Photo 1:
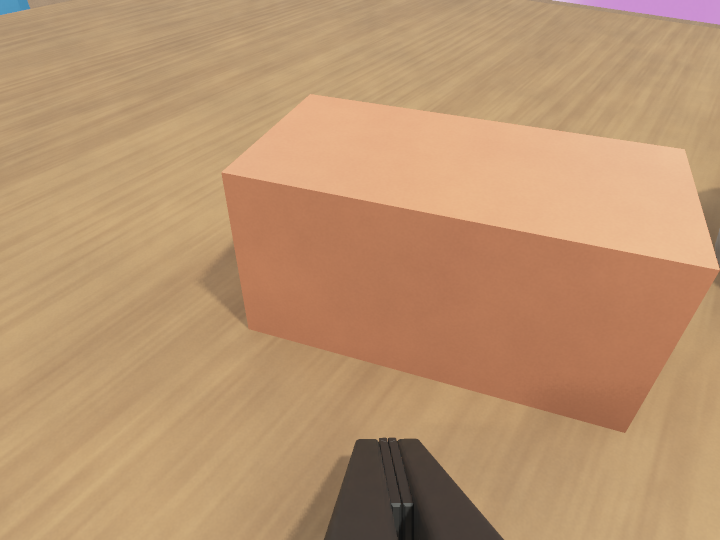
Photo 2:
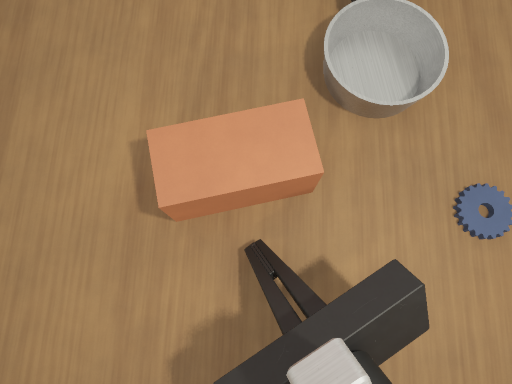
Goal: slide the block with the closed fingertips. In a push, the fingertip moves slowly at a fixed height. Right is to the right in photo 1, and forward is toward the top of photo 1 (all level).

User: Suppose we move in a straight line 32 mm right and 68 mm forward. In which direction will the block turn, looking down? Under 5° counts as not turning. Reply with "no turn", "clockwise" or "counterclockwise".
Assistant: counterclockwise

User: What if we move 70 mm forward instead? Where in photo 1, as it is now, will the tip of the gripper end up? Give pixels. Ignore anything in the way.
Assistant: [379, 281]

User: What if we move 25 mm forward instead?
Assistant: [384, 378]

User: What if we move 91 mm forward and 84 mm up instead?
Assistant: [388, 18]
